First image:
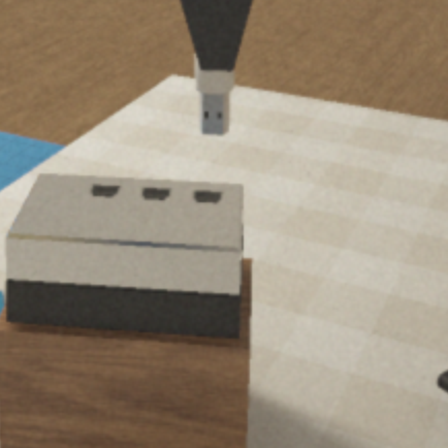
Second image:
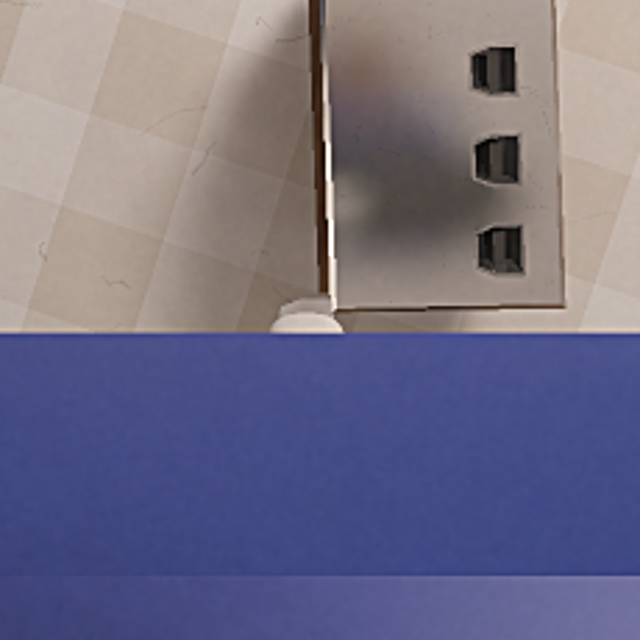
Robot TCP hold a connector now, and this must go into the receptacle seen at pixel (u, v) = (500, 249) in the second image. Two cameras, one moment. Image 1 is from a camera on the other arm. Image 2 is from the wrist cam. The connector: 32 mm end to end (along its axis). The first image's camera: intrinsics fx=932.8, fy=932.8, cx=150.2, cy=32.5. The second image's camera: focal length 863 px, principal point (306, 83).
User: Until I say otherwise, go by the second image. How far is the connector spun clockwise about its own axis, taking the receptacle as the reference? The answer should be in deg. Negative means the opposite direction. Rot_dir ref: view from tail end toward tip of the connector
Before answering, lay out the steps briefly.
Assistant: Across its tip, its midline runs from (280, 326) to (331, 326)
Matched to the receptacle, that would run from (280, 326) to (331, 325)
So it's rolled about 2° clockwise
Answer: 2
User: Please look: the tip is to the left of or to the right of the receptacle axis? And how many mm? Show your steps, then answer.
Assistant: Tip at (306, 326), receptacle at (500, 249)
Gap along the axis ≈ 36.3 mm
Pushed straight in, it lands at (318, 269)
Its miss has a component of 181.8 px left
Scale that way ≈ 5.43 px/mm
Offset = 181.8 / 5.43 = 33.5 mm
Answer: 33.5 mm left
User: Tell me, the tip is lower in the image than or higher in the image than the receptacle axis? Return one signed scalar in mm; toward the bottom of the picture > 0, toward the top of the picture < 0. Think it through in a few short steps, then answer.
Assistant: Tip at (306, 326), receptacle at (500, 249)
Gap along the axis ≈ 36.3 mm
Pushed straight in, it lands at (318, 269)
Its miss has a component of 21.7 px toward the bottom of the picture
Scale that way ≈ 5.39 px/mm
Offset = 21.7 / 5.39 = 4.0 mm
Answer: 4.0
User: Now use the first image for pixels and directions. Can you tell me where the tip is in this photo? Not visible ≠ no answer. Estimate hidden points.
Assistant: (213, 131)
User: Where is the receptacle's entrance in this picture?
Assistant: (207, 196)
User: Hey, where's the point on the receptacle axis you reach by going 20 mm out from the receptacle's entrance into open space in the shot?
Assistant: (208, 138)
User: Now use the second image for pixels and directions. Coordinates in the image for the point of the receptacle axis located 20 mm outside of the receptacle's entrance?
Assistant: (520, 275)
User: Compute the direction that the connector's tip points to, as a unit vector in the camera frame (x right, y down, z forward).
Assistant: [0.00, 0.00, 1.00]
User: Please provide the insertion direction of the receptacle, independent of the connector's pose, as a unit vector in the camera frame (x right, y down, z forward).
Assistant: [0.06, -0.01, 1.00]
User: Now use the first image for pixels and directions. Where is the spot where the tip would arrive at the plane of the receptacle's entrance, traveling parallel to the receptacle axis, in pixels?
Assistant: (210, 251)
